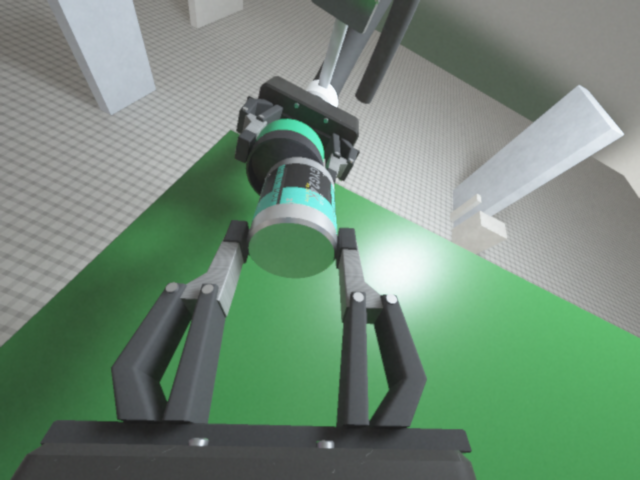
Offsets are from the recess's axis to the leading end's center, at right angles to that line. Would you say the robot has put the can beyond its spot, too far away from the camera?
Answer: Yes

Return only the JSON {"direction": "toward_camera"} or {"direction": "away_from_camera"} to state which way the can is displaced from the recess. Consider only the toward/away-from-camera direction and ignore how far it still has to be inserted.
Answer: {"direction": "away_from_camera"}

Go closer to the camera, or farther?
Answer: Closer.

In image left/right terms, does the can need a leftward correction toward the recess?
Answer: Yes

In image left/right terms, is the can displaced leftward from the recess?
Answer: No

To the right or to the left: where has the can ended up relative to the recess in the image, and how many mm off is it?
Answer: To the right, 12.9 mm
